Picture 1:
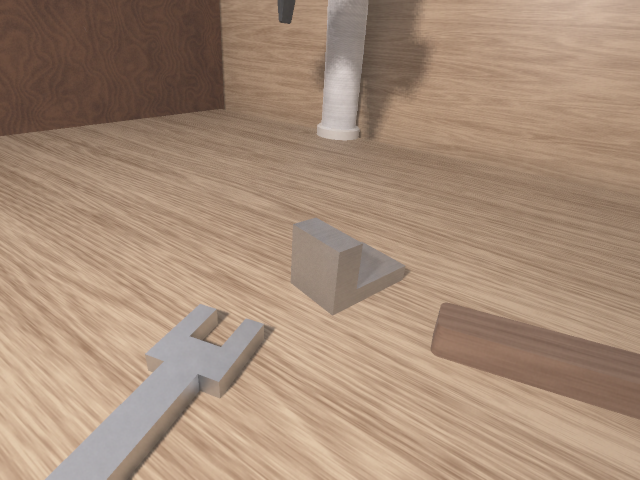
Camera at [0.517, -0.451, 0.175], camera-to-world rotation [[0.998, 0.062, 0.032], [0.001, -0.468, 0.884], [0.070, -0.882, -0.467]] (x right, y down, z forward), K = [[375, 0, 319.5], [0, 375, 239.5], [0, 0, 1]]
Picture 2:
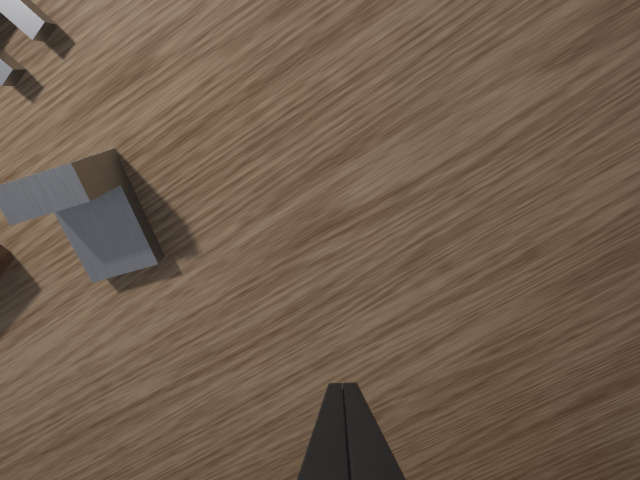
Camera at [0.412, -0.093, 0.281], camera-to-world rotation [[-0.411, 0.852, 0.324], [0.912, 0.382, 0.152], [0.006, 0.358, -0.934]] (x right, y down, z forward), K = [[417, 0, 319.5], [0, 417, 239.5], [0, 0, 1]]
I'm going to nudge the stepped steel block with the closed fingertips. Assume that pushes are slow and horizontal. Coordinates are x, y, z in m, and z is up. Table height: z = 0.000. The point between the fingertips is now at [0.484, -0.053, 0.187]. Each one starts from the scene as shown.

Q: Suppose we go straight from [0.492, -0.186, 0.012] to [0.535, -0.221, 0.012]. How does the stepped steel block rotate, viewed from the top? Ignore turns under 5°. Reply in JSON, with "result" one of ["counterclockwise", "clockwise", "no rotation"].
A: {"result": "counterclockwise"}

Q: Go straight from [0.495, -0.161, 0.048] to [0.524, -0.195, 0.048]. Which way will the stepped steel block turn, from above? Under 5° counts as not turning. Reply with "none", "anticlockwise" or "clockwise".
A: anticlockwise

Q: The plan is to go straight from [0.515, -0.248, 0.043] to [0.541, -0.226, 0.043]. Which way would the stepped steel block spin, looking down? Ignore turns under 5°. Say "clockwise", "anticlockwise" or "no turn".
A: anticlockwise

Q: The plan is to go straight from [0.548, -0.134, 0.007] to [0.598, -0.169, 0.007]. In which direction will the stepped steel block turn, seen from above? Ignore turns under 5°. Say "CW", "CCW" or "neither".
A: CW

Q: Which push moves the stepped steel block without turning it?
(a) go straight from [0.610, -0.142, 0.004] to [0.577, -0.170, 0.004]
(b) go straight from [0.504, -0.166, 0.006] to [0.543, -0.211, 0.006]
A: (a)

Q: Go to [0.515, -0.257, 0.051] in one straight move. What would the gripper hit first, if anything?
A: Nothing

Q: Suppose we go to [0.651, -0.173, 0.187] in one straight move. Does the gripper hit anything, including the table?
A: No.
